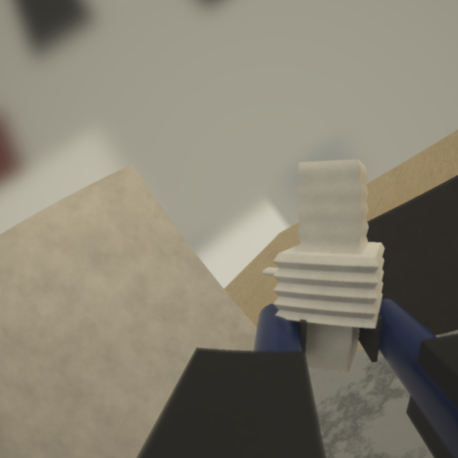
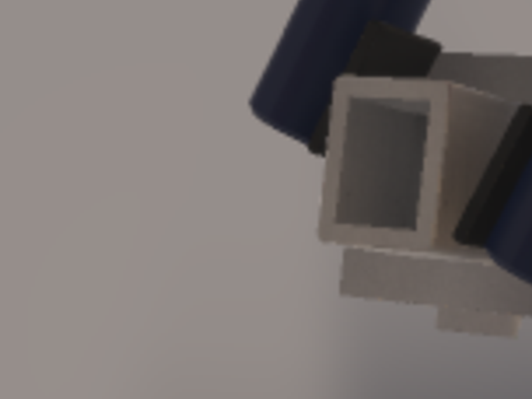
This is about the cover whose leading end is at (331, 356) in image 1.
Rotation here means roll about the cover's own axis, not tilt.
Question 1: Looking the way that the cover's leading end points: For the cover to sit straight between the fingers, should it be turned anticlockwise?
Yes
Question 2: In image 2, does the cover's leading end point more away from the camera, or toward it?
Toward
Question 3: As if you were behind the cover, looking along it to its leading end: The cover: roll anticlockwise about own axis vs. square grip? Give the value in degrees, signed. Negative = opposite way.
-23
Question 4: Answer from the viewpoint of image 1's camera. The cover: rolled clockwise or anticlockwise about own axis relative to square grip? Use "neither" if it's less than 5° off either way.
Clockwise
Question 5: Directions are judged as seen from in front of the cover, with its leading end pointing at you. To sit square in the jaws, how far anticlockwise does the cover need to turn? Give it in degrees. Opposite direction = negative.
-23
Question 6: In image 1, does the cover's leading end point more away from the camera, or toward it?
Away
